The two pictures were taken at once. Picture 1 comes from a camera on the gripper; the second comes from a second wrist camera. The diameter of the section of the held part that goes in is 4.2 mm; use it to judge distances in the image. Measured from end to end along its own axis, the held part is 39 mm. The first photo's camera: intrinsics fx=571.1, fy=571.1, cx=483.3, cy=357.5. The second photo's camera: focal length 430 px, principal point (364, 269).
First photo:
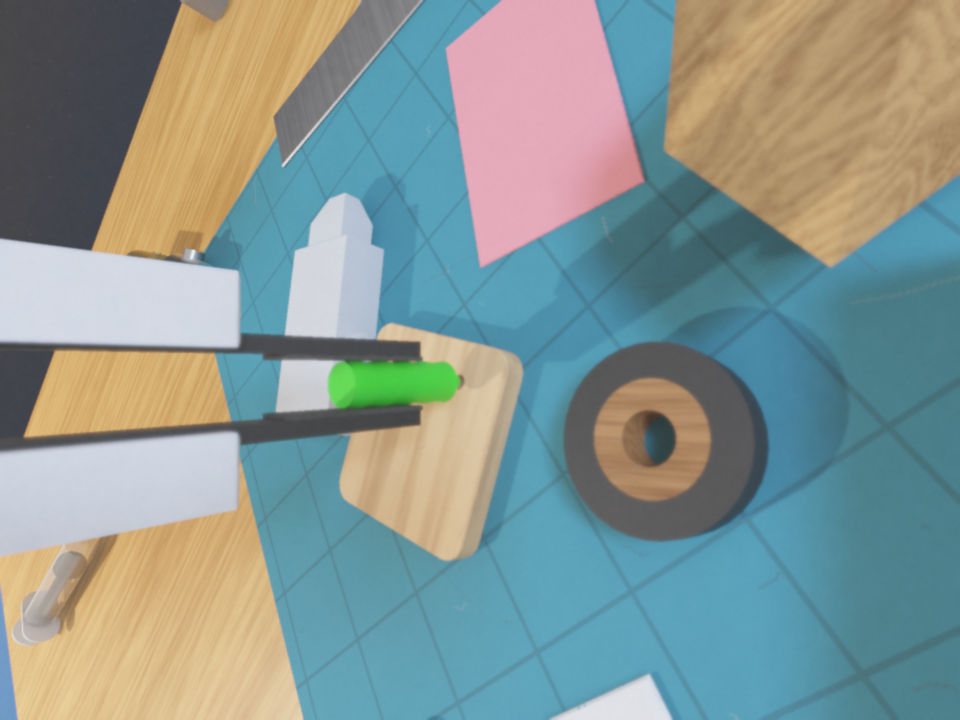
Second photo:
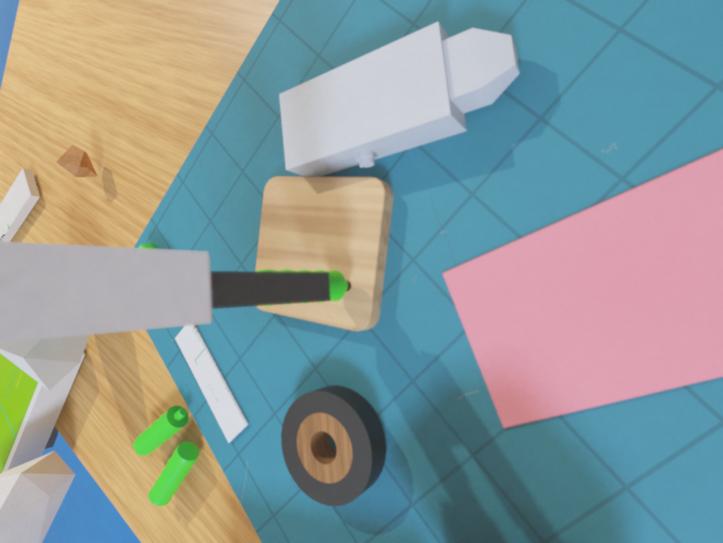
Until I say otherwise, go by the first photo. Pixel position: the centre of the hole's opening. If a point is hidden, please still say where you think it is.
(458, 382)

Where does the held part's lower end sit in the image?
(454, 381)

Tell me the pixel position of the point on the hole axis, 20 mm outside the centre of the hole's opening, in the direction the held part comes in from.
(407, 371)

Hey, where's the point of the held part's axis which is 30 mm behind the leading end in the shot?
(371, 384)

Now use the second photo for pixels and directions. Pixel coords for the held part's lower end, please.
(343, 285)

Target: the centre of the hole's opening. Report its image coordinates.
(346, 285)

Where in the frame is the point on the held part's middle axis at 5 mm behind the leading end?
(334, 285)

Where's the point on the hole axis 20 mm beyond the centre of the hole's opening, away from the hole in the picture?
(314, 285)

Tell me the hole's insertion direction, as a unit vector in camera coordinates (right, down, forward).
[0.51, 0.03, 0.86]

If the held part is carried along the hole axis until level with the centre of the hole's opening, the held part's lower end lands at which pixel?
(346, 285)

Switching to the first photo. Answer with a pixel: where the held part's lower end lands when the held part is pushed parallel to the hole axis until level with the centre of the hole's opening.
(458, 382)

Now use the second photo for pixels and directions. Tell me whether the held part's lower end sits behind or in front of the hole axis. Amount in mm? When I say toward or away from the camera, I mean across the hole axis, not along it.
0.0 mm

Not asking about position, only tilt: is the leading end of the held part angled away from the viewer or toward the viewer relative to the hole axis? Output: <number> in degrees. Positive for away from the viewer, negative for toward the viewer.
-9

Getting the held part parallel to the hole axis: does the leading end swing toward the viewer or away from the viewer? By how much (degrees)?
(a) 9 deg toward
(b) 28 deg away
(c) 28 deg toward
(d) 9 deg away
d
